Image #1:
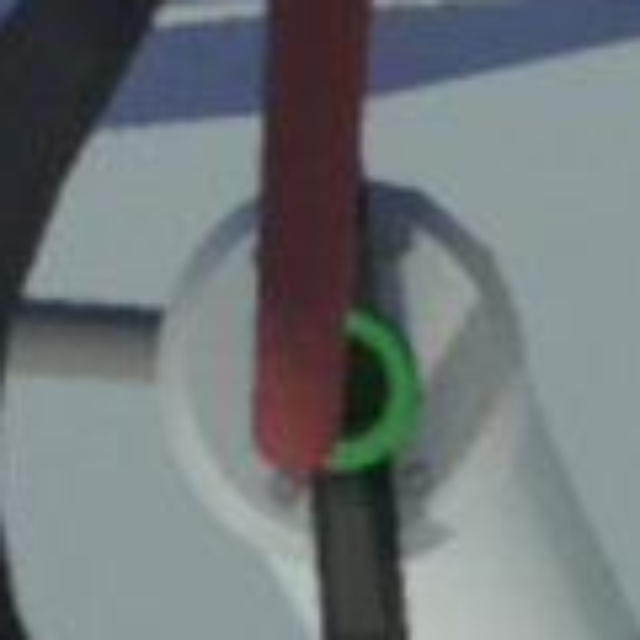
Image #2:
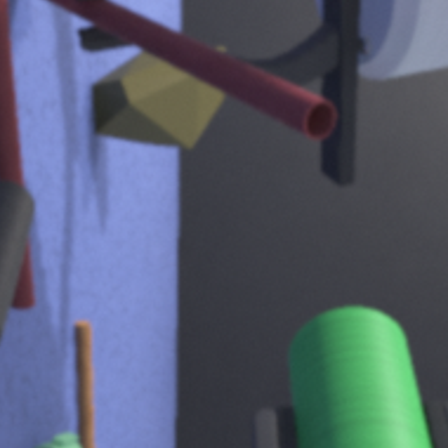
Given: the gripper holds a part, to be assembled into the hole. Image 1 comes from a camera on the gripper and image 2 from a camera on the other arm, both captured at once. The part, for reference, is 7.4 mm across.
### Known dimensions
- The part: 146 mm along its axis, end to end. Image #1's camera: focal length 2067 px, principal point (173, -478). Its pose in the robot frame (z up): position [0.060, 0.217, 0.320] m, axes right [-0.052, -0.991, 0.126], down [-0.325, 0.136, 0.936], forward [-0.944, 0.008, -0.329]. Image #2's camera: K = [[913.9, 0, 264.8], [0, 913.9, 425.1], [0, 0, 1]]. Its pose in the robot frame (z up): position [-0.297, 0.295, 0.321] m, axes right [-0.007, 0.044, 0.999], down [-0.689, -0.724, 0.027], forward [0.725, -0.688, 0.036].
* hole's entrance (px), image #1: (339, 386)
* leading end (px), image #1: (294, 431)
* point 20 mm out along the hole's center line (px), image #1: (337, 392)
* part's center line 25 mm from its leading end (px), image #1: (304, 263)
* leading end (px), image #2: (319, 120)
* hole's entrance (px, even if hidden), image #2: (346, 352)
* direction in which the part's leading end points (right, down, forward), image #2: [0.55, 0.51, -0.66]
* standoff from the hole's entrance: 63.2 mm
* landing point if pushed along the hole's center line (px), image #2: (358, 333)
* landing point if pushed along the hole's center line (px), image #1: (311, 402)
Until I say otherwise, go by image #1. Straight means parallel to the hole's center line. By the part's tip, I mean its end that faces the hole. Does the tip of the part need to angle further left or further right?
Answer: Further right
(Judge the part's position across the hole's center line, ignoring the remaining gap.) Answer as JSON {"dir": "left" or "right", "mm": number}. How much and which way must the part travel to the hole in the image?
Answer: {"dir": "right", "mm": 3.3}
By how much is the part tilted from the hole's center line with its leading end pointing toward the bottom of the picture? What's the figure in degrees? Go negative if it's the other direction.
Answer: 31
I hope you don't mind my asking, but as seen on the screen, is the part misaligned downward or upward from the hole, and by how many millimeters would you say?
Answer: Downward, 1.7 mm
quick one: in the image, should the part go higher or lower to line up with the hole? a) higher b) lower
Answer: a
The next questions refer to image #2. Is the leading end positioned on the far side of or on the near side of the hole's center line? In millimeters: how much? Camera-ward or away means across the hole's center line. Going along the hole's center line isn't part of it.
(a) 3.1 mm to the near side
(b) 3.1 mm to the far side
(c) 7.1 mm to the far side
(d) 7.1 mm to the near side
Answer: a
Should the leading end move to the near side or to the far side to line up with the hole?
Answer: far side
